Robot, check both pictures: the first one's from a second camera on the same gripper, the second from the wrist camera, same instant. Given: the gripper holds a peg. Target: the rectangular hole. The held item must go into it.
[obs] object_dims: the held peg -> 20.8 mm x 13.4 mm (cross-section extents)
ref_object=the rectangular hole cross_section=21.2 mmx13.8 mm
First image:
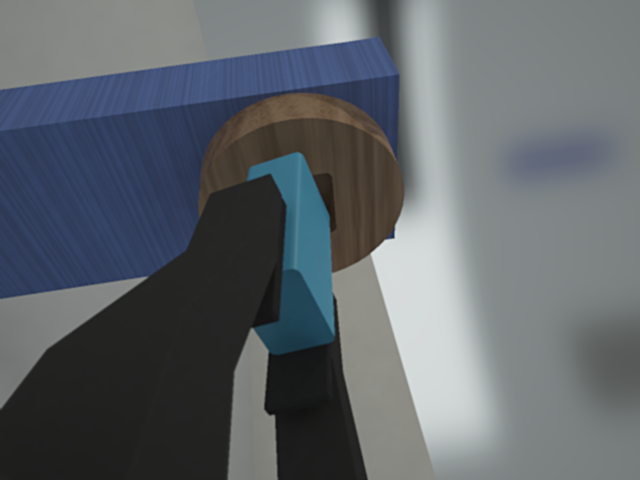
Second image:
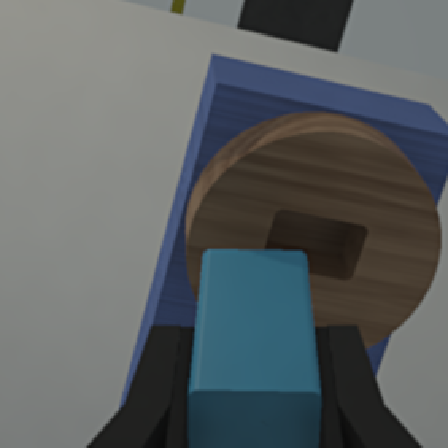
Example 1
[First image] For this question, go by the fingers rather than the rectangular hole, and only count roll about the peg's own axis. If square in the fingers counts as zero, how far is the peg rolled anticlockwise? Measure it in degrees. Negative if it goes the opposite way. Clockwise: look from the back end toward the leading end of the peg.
-1
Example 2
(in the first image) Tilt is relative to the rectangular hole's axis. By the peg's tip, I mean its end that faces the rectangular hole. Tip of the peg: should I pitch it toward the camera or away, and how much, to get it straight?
Toward, 4°
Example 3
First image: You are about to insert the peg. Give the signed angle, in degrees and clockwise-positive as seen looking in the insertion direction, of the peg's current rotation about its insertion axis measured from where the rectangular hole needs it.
-14°
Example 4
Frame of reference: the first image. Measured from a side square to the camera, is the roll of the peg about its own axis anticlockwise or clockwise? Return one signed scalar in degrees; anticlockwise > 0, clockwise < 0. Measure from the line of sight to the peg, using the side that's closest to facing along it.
24
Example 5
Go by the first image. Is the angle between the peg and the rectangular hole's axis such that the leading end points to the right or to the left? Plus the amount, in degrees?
6° right
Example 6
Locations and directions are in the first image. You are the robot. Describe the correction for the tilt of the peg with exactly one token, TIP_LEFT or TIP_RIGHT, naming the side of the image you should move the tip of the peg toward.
TIP_LEFT
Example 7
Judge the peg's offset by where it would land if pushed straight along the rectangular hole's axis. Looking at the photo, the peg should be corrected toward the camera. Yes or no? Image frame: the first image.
No
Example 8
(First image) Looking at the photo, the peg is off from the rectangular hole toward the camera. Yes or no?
Yes
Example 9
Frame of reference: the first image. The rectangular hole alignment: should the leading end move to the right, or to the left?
right
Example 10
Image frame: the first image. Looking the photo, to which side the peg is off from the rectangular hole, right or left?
Left
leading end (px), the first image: (290, 195)
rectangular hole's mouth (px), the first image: (309, 207)
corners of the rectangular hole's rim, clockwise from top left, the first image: (279, 179), (331, 172), (336, 231), (289, 238)
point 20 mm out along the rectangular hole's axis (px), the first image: (318, 259)
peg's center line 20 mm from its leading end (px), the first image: (287, 250)
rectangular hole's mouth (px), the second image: (314, 245)
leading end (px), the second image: (254, 278)
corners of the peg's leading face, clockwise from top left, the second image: (202, 249), (307, 251), (304, 306), (203, 304)
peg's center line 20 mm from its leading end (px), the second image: (254, 346)
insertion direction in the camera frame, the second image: [-0.10, -0.29, 0.95]
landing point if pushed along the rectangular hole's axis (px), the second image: (249, 251)
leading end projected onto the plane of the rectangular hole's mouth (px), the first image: (286, 169)
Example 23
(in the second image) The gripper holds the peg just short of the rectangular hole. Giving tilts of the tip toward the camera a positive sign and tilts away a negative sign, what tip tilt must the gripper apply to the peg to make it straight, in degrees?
-4°
